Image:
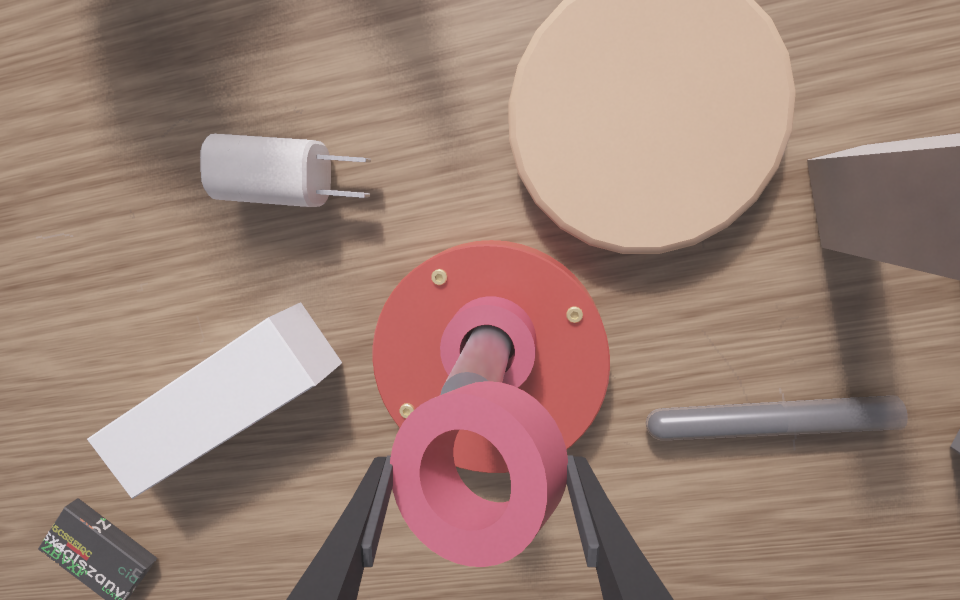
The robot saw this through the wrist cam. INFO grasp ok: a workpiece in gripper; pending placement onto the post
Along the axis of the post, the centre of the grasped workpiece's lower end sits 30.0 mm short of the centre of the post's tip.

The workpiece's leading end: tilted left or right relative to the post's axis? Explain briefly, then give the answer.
Leading end at (493, 457)
10 mm back along its center line: (475, 471)
If it were straight, that would be at (488, 481)
The difference has a component of 15.7 px left
At about 5.0 px/mm, that's 15.7 / 5.0 = 3.1 mm
Its rear end leans asin(3.1 / 10) = 18° that way, so its leading end points right
Answer: Right
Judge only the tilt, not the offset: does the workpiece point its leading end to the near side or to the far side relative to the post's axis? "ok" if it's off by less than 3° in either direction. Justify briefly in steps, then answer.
Leading end at (493, 457)
10 mm back along its center line: (475, 471)
If it were straight, that would be at (488, 481)
The difference has a component of 3.7 px to the near side
At about 4.5 px/mm, that's 3.7 / 4.5 = 0.8 mm
Its rear end leans asin(0.8 / 10) = 5° that way, so its leading end points to the far side
Answer: Far side
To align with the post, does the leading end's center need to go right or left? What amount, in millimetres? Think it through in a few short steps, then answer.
Leading end at (493, 457), post at (468, 399)
Gap along the axis ≈ 30.0 mm
Pushed straight on, it lands at (505, 404)
Its miss has a component of 36.7 px right
Scale that way ≈ 3.7 px/mm
Offset = 36.7 / 3.7 = 9.9 mm
Answer: Left, 9.9 mm
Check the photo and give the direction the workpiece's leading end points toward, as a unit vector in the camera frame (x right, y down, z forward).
[0.40, -0.02, 0.92]
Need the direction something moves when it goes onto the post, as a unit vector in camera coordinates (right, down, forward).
[0.13, -0.20, 0.97]
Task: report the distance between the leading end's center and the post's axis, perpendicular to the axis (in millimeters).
10.1 mm
